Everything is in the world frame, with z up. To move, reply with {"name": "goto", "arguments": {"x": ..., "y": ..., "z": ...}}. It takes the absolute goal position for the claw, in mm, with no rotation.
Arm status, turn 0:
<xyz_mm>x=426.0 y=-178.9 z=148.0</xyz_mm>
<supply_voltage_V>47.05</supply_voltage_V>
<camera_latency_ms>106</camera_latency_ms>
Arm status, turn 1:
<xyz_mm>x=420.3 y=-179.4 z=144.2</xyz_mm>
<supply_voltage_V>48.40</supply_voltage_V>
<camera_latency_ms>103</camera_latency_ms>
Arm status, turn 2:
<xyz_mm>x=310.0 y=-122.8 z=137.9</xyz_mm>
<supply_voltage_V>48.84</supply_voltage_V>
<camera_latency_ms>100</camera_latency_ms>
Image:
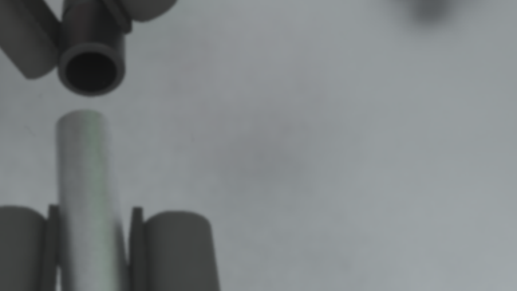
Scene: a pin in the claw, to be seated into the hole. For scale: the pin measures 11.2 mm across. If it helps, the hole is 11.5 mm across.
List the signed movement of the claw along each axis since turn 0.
x=-116.0 y=56.1 z=-10.1
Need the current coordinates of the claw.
x=310.0 y=-122.8 z=137.9
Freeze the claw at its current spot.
{"name": "goto", "arguments": {"x": 310.0, "y": -122.8, "z": 137.9}}
